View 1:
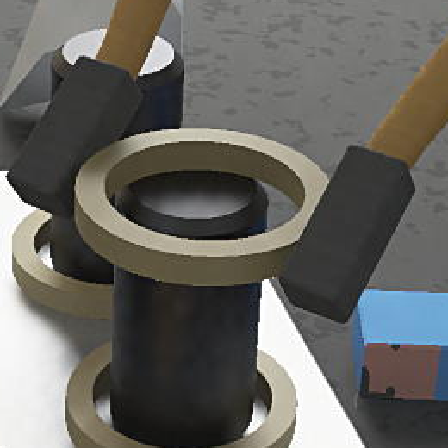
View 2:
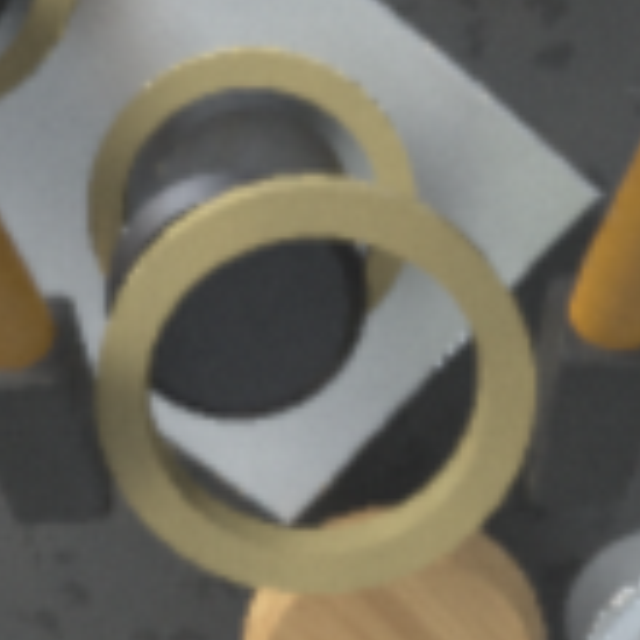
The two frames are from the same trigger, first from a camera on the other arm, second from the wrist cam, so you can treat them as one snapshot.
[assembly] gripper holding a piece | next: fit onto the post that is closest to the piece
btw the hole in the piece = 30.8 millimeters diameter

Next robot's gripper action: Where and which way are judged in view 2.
Move the piece 8 mm left and 7 mm closer to the camera. Then push it straight on.
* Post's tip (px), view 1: (192, 185)
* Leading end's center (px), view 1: (203, 217)
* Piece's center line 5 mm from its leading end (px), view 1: (205, 189)
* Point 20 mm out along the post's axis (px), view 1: (198, 72)
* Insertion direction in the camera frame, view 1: [-0.07, 0.87, 0.48]
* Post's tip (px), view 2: (235, 306)
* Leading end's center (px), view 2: (314, 382)
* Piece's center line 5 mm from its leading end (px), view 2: (315, 401)
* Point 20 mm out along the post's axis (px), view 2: (223, 379)
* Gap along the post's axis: 0 mm
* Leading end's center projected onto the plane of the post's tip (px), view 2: (314, 381)
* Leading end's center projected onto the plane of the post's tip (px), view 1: (203, 218)
